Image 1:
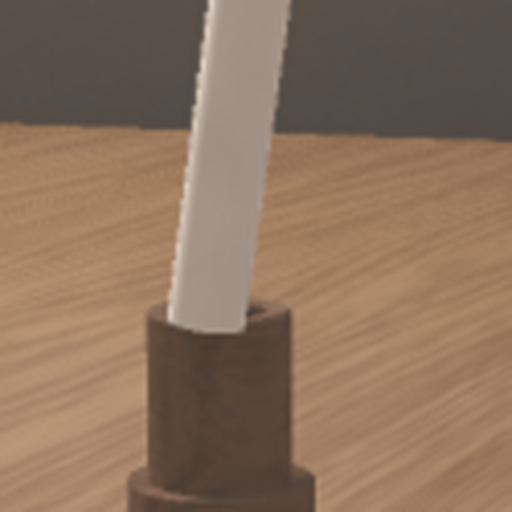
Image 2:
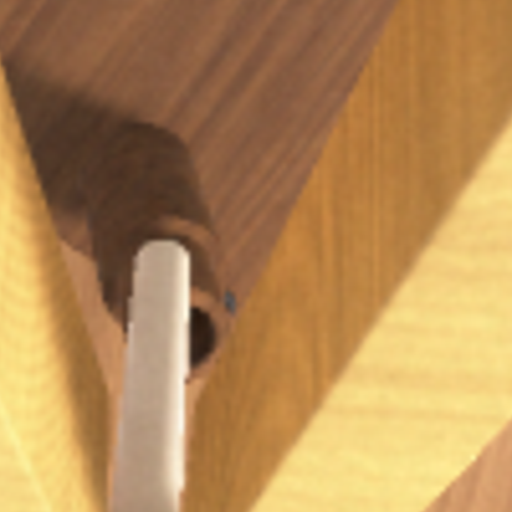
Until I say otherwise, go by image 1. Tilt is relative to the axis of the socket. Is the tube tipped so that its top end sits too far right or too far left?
right

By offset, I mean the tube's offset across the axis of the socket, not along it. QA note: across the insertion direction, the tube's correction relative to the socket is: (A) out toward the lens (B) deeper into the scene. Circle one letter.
B

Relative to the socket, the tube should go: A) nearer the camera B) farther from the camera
B

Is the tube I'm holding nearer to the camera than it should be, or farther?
It's nearer than it should be.

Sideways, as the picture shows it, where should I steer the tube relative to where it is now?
Further right

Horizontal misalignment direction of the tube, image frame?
left

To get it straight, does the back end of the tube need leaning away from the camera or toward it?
Away from the camera
